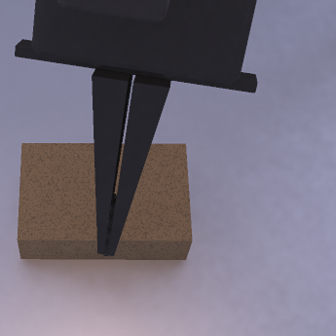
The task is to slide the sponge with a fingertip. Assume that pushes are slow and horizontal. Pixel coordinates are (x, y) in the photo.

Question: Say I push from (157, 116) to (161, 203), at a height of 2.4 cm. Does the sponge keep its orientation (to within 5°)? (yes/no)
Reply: no

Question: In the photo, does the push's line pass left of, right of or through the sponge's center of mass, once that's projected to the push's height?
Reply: Right of it

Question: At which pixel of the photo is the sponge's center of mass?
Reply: (103, 201)

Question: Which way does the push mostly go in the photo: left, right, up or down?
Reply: down
